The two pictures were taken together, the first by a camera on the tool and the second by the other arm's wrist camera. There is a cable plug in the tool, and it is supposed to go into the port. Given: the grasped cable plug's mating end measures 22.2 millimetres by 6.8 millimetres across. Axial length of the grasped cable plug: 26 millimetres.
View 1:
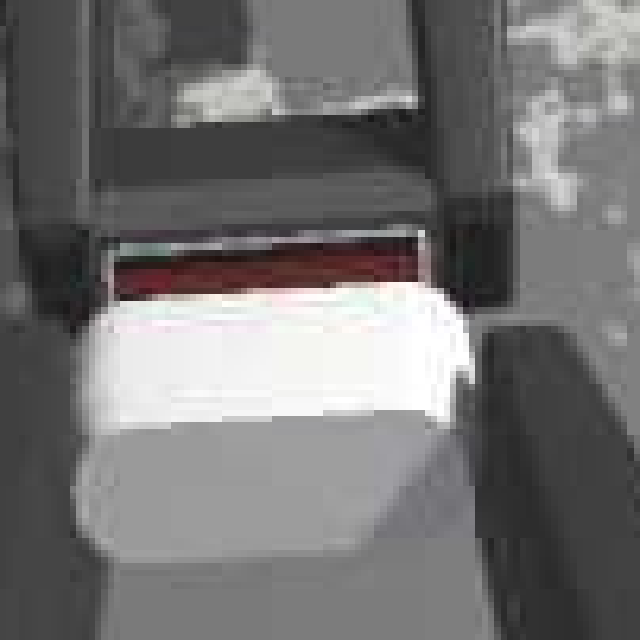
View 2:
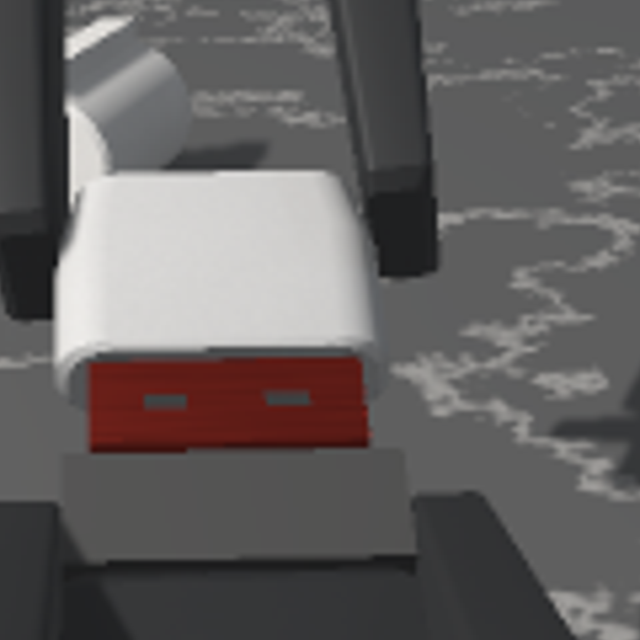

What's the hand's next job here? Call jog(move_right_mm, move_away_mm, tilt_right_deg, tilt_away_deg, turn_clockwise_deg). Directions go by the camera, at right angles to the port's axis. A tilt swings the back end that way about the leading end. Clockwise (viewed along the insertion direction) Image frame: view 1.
jog(-0.2, -0.2, 0, 0, 0)
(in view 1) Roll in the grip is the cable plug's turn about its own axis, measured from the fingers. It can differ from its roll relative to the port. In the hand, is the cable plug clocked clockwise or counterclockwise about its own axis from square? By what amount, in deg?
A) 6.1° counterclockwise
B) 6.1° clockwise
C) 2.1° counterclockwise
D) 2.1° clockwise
A
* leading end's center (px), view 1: (270, 308)
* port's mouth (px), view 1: (268, 294)
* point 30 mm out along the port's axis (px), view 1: (268, 496)
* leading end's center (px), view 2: (228, 467)
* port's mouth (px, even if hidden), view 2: (232, 491)
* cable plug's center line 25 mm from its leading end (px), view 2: (213, 214)
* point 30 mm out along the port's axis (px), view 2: (213, 186)
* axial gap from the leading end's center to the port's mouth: 2 mm
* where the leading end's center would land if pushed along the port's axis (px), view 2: (230, 492)
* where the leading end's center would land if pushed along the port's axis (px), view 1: (270, 296)
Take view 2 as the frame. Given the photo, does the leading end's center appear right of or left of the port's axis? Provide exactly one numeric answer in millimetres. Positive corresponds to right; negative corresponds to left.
0
